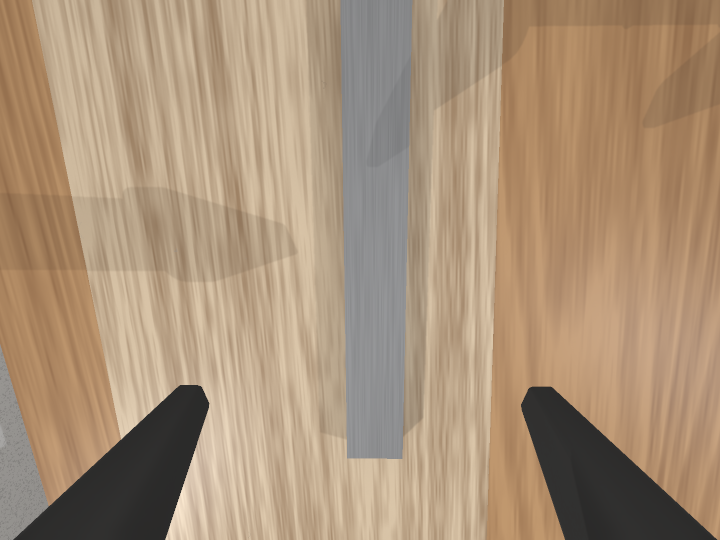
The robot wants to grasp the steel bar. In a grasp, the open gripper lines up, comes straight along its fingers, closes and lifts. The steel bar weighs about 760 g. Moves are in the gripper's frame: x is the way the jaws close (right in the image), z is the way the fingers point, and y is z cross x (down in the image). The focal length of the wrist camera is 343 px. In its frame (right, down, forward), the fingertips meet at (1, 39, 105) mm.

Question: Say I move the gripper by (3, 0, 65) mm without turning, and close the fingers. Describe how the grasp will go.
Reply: The fingers miss it, and close on air.

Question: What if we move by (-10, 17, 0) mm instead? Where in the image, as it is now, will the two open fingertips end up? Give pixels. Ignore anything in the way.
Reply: (191, 424) and (481, 426)

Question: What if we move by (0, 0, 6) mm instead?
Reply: (212, 378) and (517, 379)

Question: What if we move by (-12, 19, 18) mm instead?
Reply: (205, 382) and (460, 383)
